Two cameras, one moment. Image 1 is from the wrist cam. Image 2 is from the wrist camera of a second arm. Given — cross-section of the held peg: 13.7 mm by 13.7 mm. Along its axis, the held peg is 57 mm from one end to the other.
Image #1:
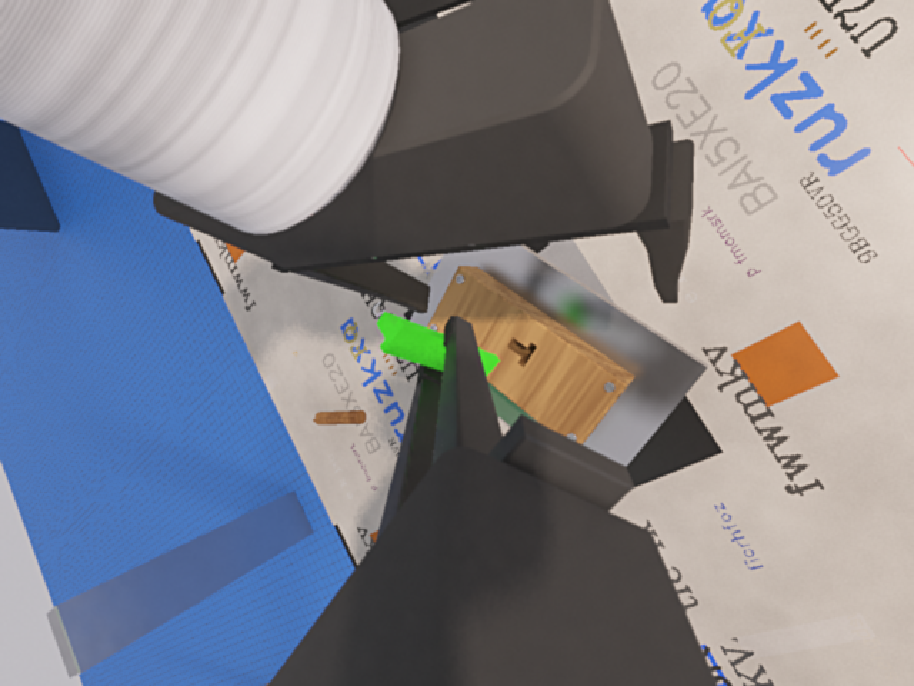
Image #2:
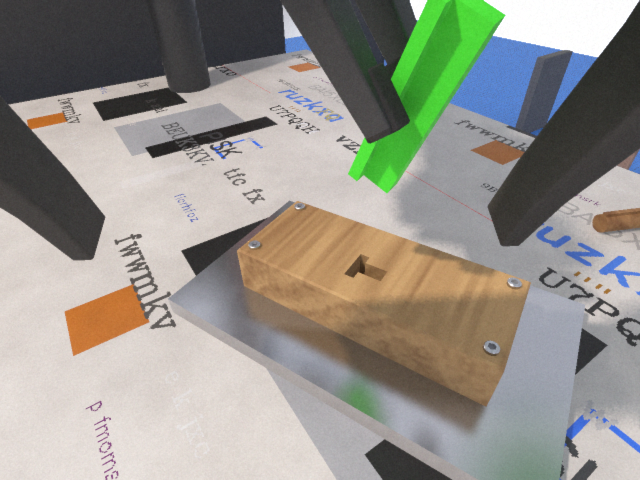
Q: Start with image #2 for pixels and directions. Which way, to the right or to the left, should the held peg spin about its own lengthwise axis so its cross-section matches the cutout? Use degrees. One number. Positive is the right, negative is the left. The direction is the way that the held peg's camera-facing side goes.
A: +5

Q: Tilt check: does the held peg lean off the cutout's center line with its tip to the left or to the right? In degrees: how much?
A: Left, 17 deg

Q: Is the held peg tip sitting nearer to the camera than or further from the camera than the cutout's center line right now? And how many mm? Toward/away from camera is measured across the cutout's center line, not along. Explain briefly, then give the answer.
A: Image #2: tip at (375, 176), cutout at (368, 269)
Image #1: tip at (483, 361), cutout at (520, 349)
Let g be the gap along the axis, d the offset away from image #2's camera, and s the offset to the right in image #2
s ≈ 0.0 mm
In image #2 it looks 30.9 mm out along the axis: 0.73 g + 0.69 d = 30.9
In image #1 it looks 0.0 mm across the axis (down is positive): 0.87 d - 0.49 s = 0.0
Solving: g = 42.3 mm, d = 0.0 mm
=> 0.0 mm

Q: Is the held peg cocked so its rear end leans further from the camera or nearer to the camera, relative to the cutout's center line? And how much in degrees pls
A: Nearer, 19 deg
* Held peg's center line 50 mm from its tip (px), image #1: (401, 333)
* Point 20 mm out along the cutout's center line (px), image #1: (504, 354)
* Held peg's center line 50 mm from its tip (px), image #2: (454, 34)
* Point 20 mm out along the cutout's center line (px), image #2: (371, 230)
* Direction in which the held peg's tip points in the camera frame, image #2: [-0.23, 0.48, 0.85]
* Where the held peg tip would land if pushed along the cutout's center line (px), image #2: (367, 270)
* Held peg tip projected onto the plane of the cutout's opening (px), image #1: (520, 349)

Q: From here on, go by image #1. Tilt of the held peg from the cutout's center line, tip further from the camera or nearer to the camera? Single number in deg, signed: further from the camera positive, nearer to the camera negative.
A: -7

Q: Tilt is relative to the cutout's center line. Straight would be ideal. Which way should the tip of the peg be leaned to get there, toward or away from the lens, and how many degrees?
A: Away from the lens, 7°

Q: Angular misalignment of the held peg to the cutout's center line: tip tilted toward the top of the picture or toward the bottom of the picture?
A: Down

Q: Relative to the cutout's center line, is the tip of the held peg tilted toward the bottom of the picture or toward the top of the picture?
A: Down
